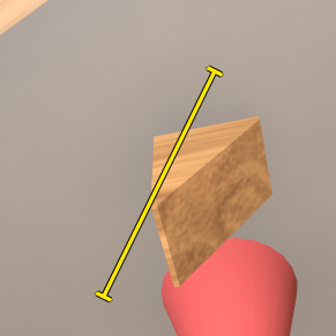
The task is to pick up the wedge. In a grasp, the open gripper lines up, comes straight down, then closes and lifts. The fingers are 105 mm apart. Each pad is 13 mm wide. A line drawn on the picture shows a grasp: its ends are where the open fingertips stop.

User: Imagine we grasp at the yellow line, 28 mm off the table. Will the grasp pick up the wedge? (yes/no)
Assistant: no
